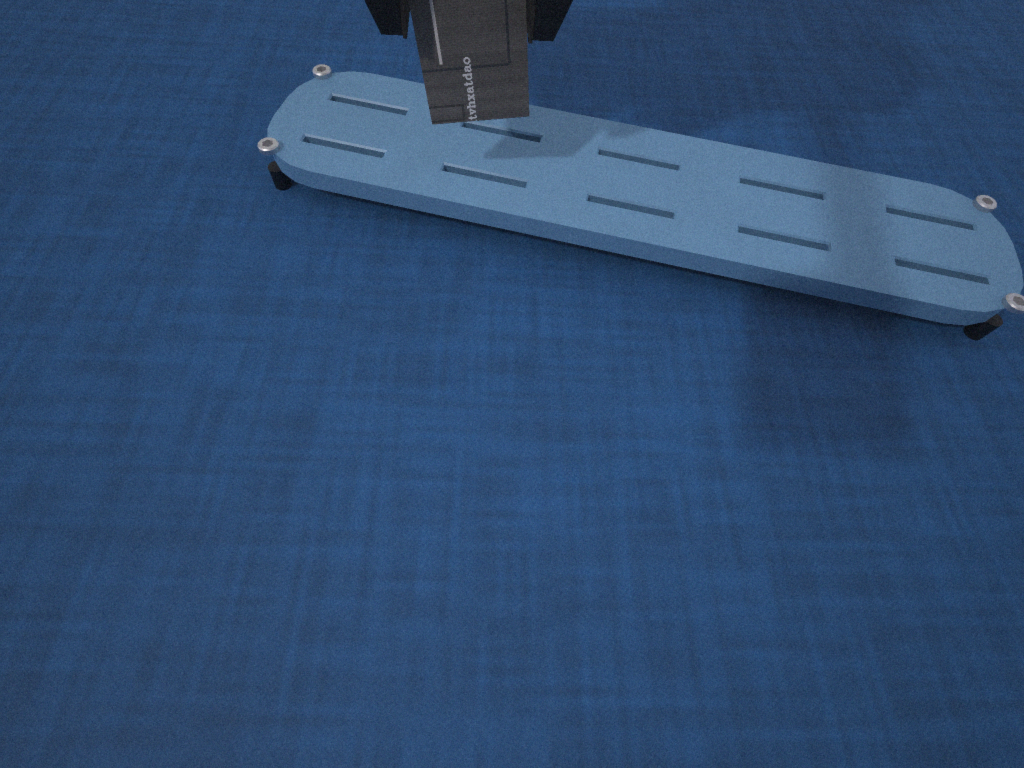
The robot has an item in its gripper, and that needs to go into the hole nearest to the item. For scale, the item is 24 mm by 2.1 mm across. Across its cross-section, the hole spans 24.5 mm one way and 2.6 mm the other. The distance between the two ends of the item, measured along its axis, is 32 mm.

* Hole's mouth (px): (484, 175)
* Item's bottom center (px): (480, 118)
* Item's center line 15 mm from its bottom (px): (473, 54)
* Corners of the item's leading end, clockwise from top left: (432, 120), (528, 112), (529, 116), (432, 125)
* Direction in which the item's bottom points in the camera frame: [0.06, 0.54, 0.84]
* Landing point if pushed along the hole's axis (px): (479, 186)
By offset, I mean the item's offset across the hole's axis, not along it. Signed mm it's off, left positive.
1 mm
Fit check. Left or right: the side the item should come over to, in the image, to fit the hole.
Right
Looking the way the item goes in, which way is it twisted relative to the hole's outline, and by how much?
Counterclockwise, 16°
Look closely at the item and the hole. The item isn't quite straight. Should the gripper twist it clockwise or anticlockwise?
clockwise
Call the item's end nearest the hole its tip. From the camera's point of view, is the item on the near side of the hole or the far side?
The near side.
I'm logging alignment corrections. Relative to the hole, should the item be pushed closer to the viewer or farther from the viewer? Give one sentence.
It should be pushed farther from the viewer.
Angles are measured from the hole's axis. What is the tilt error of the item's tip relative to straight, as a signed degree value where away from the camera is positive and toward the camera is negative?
-4°
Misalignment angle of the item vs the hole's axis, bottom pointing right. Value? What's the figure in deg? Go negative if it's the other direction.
7
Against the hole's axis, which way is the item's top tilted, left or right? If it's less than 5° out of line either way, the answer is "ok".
Left
